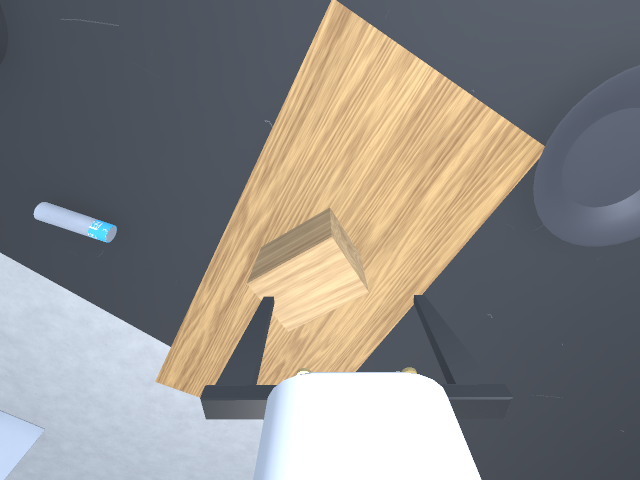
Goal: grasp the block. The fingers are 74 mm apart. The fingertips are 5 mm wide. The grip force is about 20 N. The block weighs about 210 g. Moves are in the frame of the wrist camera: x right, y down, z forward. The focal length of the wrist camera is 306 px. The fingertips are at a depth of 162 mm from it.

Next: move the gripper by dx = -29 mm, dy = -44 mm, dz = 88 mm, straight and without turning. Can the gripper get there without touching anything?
Yes.

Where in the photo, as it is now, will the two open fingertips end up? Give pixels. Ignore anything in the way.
[254, 224] and [345, 223]

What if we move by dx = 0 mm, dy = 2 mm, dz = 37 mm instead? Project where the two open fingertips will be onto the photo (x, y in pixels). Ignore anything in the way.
[282, 291] and [396, 290]

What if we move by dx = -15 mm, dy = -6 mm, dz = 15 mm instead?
[251, 283] and [379, 282]
